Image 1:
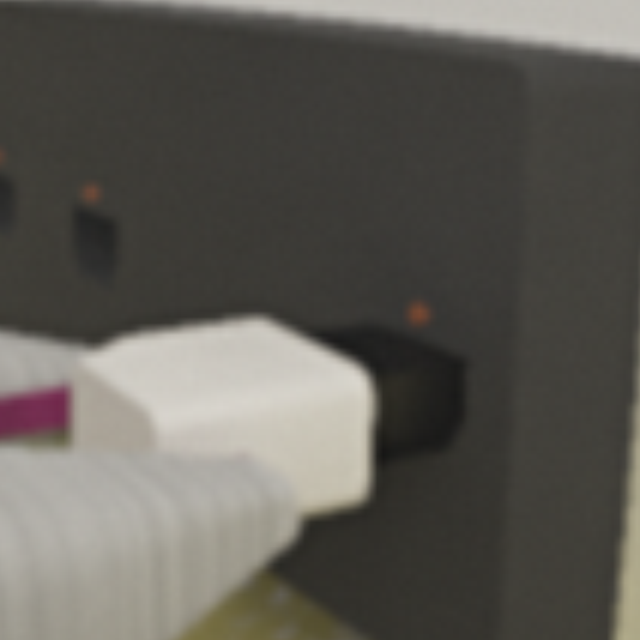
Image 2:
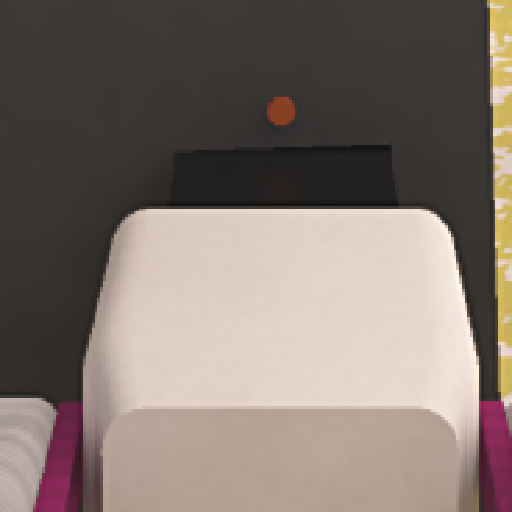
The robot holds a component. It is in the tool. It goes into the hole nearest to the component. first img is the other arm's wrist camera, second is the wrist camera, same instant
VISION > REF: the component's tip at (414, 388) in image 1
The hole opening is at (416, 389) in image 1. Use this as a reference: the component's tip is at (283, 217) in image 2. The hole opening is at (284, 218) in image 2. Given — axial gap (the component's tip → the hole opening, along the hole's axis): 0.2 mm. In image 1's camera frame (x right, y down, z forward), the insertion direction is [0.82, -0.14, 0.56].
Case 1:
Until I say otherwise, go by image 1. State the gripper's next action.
It's lined up and straight, so push it straight in.
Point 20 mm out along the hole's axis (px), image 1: (248, 420)
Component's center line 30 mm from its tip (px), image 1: (152, 435)
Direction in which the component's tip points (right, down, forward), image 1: [0.82, -0.14, 0.55]
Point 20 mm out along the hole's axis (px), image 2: (285, 367)
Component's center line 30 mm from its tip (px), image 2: (280, 465)
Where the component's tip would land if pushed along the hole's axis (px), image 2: (283, 216)
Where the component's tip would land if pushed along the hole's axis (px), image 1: (415, 388)
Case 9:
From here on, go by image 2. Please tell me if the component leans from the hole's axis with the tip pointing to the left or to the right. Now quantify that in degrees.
Right, 0.3 deg
